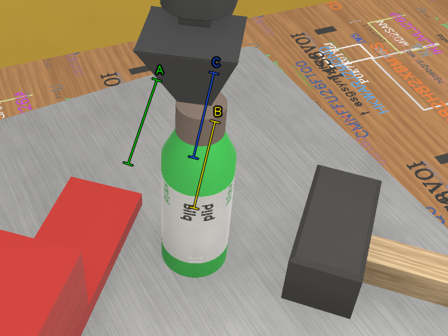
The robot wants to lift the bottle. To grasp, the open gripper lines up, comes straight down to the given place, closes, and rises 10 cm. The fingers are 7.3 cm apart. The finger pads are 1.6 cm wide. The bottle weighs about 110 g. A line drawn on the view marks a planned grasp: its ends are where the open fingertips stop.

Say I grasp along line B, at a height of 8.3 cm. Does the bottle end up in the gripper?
Yes.
